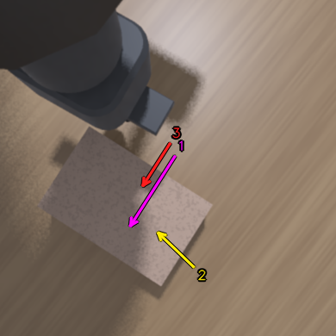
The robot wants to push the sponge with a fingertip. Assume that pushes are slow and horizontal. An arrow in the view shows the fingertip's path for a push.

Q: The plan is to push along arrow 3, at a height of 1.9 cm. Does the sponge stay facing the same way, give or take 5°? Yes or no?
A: Yes

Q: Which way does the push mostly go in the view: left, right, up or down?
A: down

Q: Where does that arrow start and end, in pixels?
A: From [169, 143] to [143, 185]
